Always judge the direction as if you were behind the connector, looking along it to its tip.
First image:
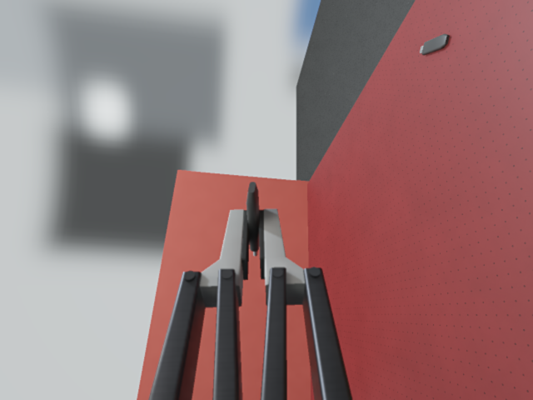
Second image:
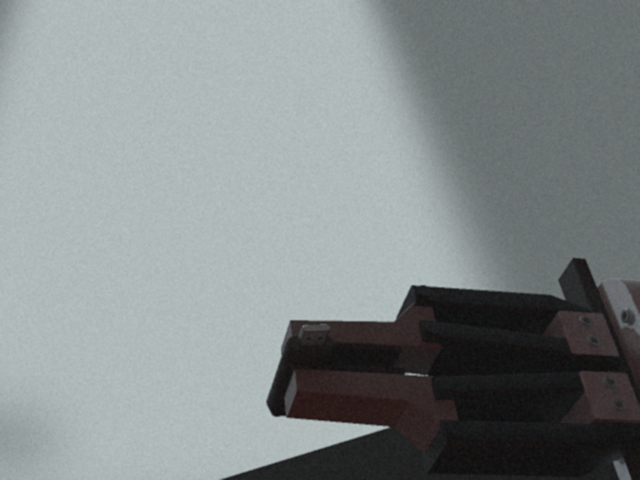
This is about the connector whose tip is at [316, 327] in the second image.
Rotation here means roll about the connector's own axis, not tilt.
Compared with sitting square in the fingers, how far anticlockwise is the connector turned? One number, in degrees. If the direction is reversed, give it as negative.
-6
